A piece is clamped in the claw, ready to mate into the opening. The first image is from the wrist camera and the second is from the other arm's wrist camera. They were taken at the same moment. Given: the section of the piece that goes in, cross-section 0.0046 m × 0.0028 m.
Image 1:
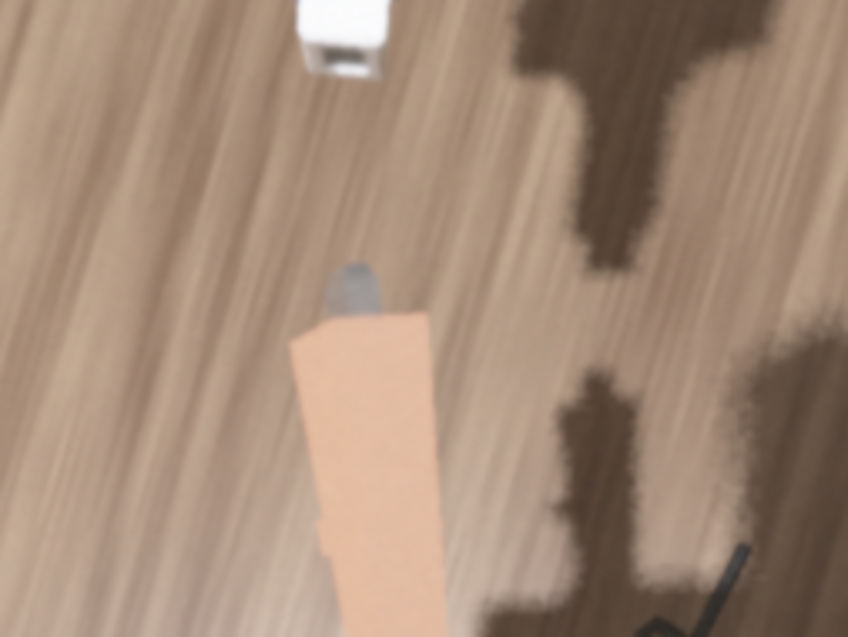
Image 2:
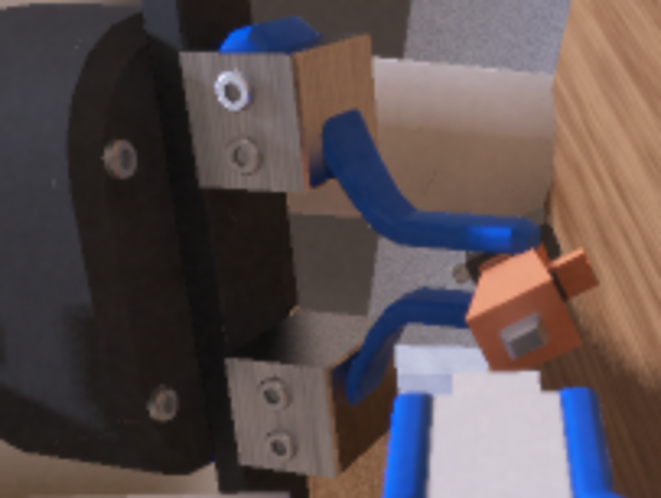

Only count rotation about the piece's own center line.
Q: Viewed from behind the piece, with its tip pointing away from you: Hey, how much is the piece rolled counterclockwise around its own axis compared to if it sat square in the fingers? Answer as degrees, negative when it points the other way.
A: -24
